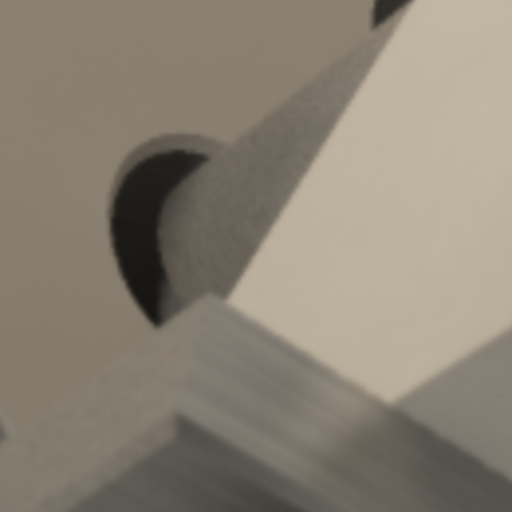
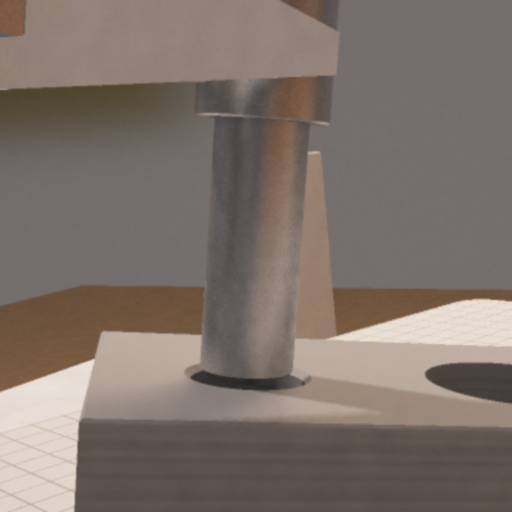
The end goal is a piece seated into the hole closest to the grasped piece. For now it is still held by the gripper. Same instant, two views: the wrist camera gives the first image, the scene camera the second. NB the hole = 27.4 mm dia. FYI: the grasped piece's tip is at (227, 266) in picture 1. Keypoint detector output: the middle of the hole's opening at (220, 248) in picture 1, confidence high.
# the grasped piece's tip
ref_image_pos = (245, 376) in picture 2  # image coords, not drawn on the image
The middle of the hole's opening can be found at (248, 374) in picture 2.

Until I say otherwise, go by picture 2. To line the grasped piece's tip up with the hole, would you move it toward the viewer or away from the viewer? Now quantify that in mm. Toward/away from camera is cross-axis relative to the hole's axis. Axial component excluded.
2.3 mm away
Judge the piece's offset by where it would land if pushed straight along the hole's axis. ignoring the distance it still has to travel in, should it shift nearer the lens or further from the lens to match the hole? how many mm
further from the lens, 2.3 mm
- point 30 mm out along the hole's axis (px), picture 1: (394, 118)
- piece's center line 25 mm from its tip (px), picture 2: (252, 271)
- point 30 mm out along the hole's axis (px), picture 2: (256, 250)
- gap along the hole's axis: 0.2 mm
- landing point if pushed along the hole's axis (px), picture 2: (245, 376)
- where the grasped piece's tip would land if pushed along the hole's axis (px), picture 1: (226, 267)
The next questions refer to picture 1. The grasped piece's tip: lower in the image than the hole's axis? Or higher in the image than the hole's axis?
lower
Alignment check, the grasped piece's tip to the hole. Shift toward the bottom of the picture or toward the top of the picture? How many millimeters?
2.2 mm up
